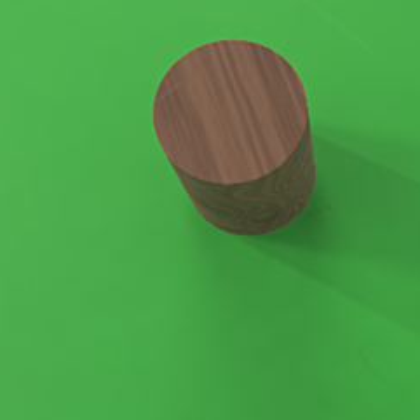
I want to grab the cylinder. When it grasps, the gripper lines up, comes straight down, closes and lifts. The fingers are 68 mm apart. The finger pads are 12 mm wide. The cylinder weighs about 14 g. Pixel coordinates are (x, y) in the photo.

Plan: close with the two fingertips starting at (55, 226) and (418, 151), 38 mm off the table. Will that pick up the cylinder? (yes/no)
no
